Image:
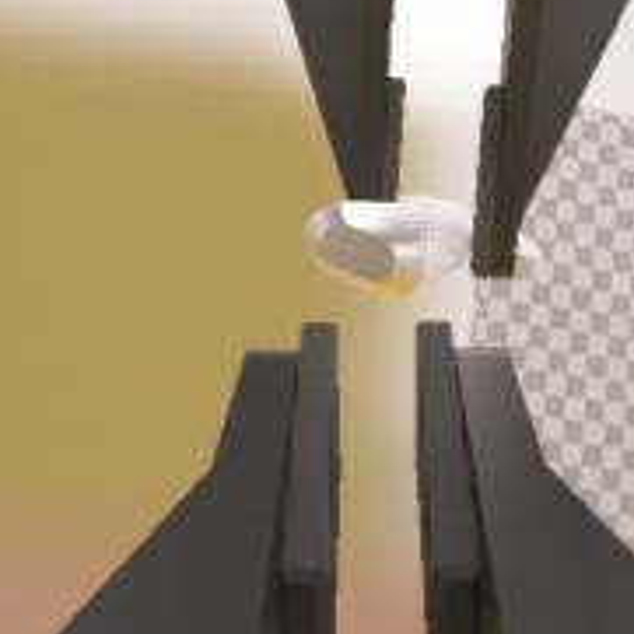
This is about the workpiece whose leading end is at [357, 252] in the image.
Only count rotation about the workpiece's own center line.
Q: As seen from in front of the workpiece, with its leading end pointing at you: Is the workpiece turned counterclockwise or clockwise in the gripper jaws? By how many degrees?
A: 19° clockwise

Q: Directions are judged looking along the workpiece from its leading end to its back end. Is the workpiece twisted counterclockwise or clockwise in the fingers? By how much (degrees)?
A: 19° clockwise

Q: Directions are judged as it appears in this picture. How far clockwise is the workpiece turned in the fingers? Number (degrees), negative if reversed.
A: 19

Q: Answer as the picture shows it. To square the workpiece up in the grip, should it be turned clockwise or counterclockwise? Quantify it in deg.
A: 19° counterclockwise

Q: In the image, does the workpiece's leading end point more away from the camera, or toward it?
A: toward
